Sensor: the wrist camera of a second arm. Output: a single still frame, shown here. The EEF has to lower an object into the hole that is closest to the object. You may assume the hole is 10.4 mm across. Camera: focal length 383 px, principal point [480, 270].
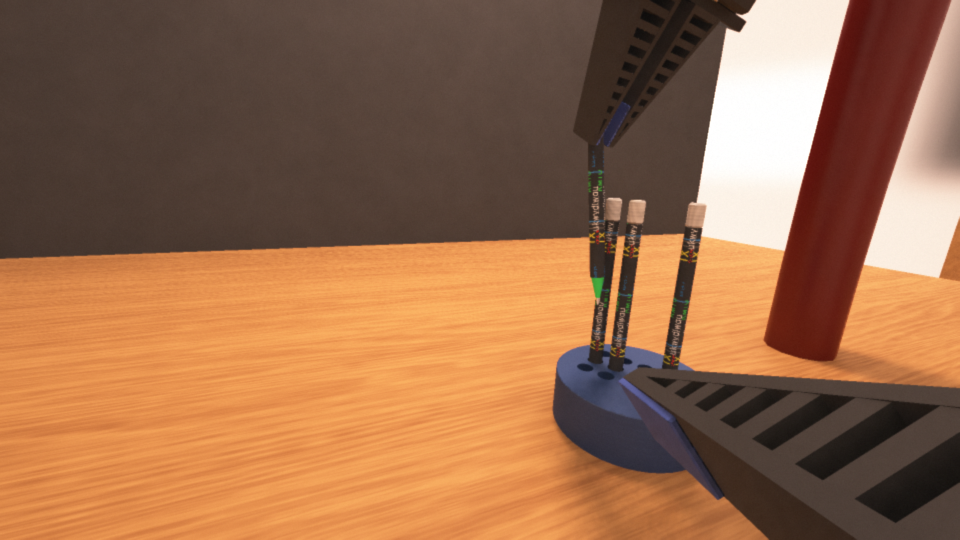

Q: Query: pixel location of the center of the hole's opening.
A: [585, 367]

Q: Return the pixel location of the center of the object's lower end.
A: [597, 304]

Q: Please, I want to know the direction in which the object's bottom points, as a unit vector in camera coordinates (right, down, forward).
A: [0.04, 0.99, 0.11]

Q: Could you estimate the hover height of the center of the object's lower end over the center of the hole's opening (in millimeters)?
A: 44.8 mm

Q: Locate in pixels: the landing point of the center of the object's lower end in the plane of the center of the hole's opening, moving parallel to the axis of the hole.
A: [590, 369]

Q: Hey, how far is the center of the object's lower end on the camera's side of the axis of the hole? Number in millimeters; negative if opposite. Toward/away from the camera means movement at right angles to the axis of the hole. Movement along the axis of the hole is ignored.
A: +2.2

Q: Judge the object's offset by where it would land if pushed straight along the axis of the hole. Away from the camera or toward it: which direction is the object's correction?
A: Away from the camera.

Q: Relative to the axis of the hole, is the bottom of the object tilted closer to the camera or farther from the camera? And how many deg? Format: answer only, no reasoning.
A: Closer, 6.2°

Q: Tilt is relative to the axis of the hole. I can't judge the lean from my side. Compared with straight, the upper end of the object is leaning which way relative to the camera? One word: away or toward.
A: away

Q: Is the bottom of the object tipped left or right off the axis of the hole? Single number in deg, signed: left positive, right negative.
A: -6.8
